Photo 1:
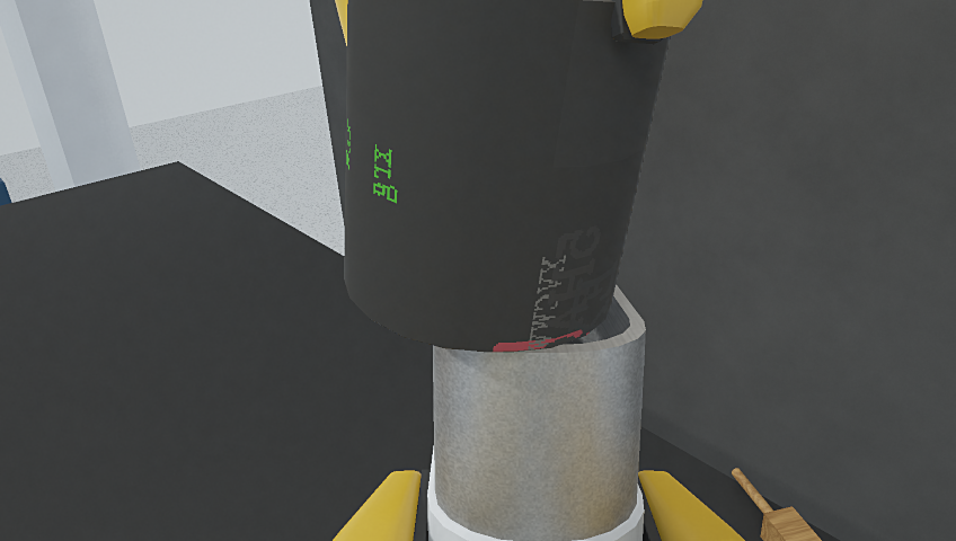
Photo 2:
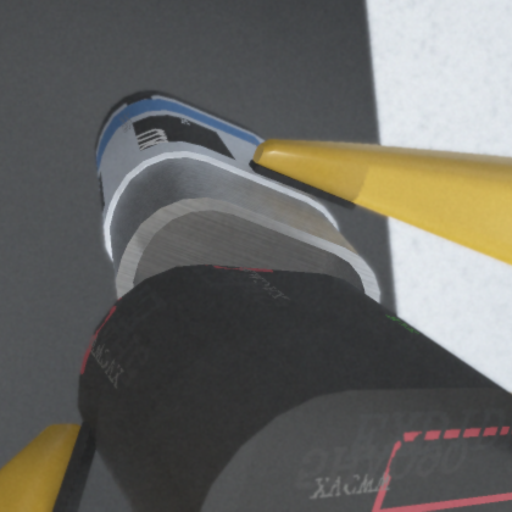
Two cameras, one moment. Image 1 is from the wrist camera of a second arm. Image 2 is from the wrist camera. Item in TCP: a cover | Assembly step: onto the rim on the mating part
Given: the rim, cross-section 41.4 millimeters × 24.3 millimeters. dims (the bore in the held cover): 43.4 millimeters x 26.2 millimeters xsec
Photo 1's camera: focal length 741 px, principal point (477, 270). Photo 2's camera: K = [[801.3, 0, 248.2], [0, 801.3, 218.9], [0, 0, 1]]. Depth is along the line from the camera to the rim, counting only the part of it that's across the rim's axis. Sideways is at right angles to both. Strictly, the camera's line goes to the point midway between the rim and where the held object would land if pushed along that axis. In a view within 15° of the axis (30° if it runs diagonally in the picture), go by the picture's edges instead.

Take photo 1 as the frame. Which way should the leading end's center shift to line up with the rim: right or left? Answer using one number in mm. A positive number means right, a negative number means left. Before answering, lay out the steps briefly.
Leading end at (467, 241), rim at (532, 299)
Gap along the axis ≈ 7.3 mm
Pushed straight on, it lands at (467, 298)
Its miss has a component of 64.2 px left
Scale that way ≈ 7.83 px/mm
Offset = 64.2 / 7.83 = 8.2 mm
Answer: 8.2

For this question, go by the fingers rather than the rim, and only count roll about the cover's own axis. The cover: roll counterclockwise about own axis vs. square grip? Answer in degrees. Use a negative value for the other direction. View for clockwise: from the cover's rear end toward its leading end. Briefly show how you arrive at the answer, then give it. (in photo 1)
Across its leading end, its midline runs from (344, 239) to (583, 244)
Square in the fingers, that would run from (350, 258) to (569, 228)
So it's rolled about 18° clockwise
Answer: -18

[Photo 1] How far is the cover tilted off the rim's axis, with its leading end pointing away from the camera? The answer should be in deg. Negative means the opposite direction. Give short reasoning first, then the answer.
If it were straight, the cover would be seen about 79° from end-on
It's seen about 63° from end-on
Its rear end leans 79 - 63 = 16° closer to the camera, so its leading end points farther from the camera
Answer: 16

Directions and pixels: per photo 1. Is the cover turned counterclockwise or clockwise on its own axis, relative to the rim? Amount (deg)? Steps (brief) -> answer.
Across its leading end, its midline runs from (344, 239) to (583, 244)
Matched to the rim, that would run from (346, 230) to (587, 253)
So it's rolled about 9° counterclockwise
Answer: 9 degrees counterclockwise
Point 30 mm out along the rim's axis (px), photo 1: (536, 54)
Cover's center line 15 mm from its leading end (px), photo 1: (479, 127)
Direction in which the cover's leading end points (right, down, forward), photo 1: [-0.10, 0.87, 0.48]
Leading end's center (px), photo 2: (238, 366)
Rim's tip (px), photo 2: (253, 296)
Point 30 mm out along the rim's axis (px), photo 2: (307, 407)
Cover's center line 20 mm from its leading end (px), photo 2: (314, 443)
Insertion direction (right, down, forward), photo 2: [-0.20, -0.34, 0.92]
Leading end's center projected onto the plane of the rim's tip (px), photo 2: (228, 341)

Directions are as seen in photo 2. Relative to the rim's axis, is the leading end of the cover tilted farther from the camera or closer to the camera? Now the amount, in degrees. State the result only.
8 degrees closer

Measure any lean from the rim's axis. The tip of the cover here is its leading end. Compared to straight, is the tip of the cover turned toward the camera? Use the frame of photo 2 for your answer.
Yes
